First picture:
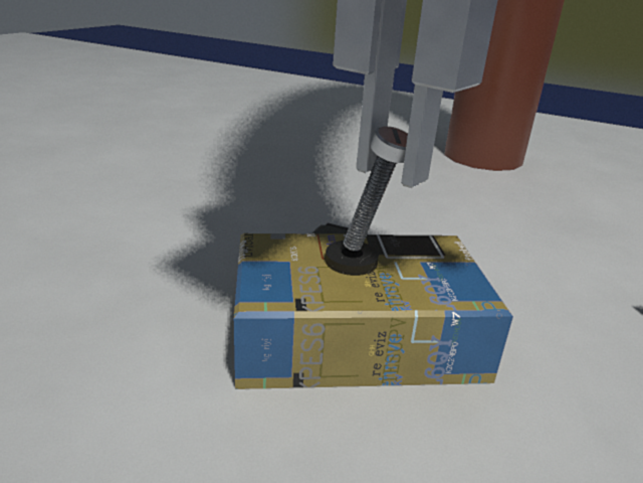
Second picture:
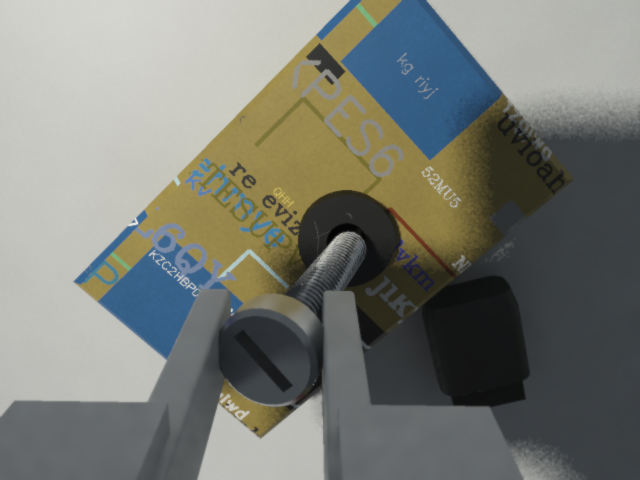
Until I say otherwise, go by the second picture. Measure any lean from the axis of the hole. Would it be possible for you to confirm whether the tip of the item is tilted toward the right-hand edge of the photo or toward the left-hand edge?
It is tilted toward the right-hand edge.
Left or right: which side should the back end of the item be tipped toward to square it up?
Right
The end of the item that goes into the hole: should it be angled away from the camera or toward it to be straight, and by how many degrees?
Toward the camera, 4°
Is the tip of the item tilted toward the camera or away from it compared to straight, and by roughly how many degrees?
Away from the camera, 4°
